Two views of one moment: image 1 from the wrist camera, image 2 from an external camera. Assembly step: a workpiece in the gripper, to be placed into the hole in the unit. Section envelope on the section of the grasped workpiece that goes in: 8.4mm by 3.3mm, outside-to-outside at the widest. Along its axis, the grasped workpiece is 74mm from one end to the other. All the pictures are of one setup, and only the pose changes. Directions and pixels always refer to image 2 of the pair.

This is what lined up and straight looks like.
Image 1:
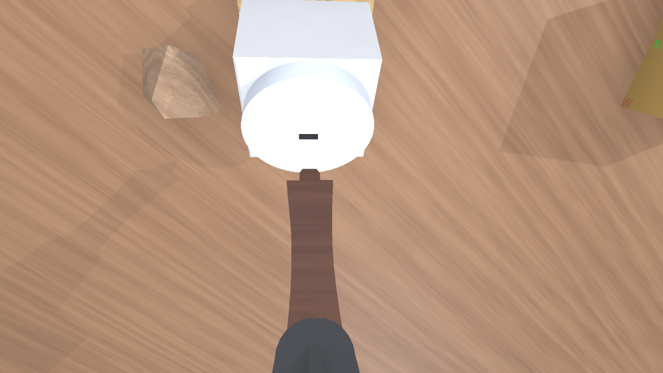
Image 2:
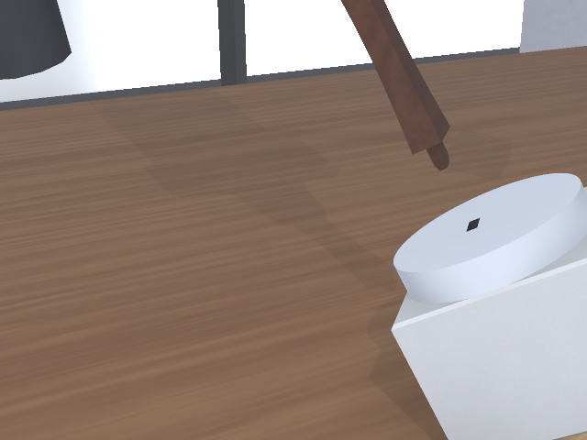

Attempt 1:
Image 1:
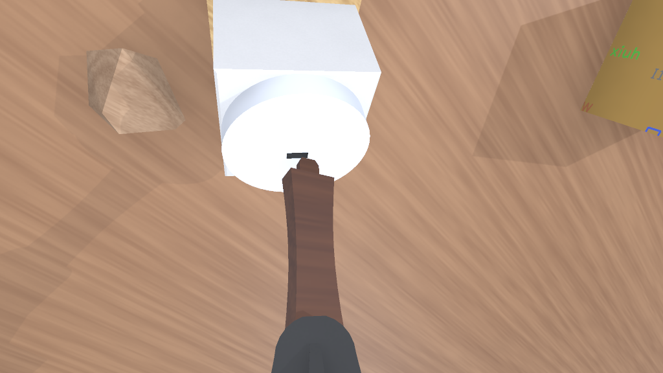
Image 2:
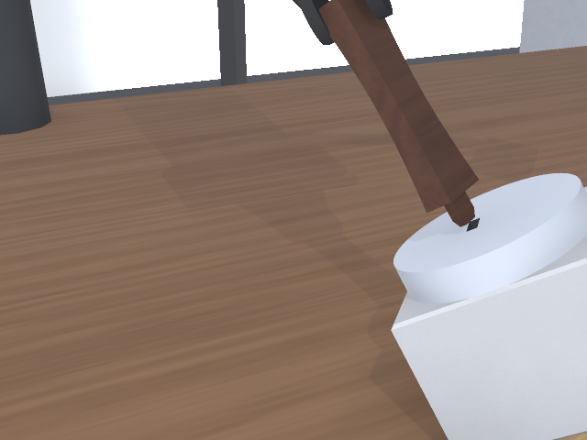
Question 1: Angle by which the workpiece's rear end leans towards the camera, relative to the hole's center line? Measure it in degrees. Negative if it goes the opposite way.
-7

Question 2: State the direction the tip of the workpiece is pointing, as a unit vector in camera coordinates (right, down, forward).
[0.50, 0.87, 0.05]

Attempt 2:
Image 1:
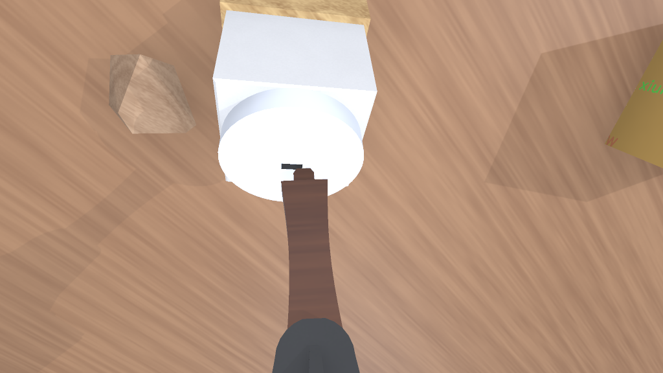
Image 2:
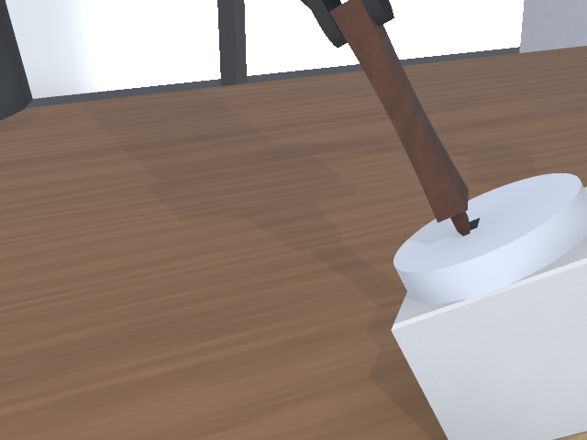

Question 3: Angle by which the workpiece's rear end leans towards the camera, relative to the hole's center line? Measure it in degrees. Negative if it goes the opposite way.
2

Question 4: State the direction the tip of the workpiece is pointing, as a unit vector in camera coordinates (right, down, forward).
[0.48, 0.85, 0.21]

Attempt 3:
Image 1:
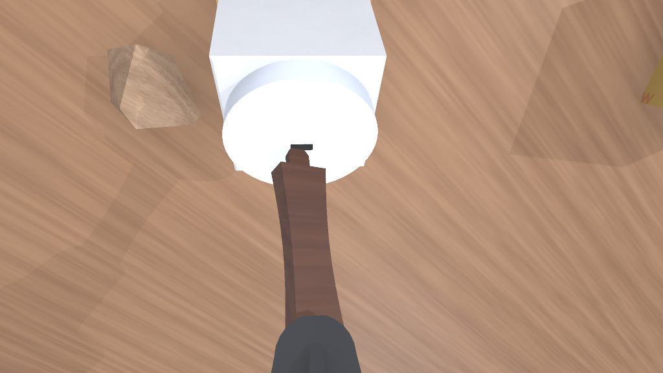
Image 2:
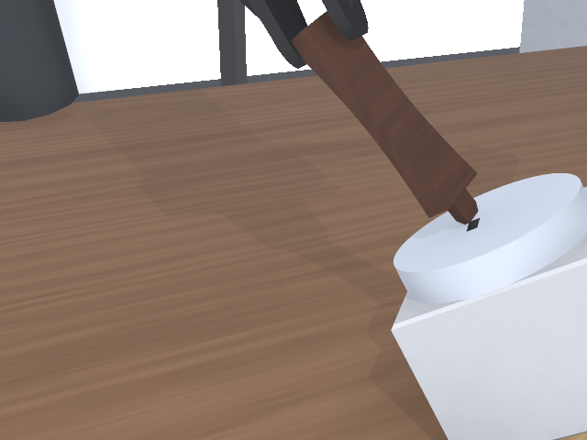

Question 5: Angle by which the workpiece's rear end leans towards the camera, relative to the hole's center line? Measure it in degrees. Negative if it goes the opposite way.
0

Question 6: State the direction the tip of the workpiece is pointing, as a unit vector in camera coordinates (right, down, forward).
[0.64, 0.76, 0.13]

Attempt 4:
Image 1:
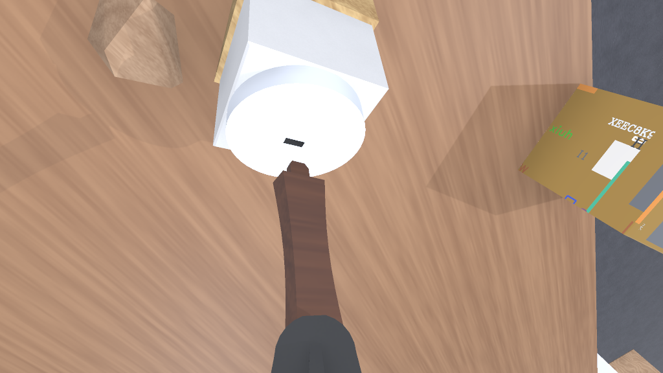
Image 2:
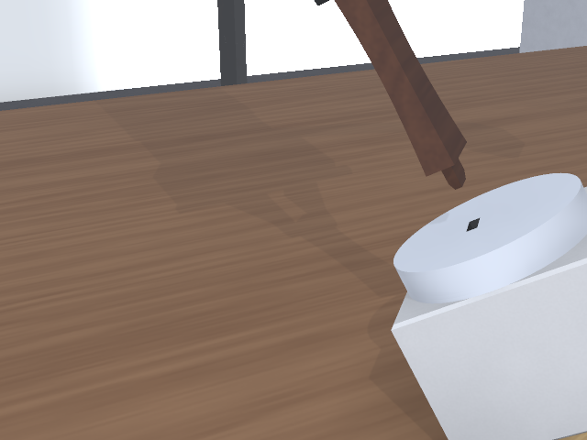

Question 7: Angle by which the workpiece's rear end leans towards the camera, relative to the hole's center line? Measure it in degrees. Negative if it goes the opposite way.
3

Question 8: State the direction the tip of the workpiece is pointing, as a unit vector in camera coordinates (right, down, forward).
[0.50, 0.84, 0.21]
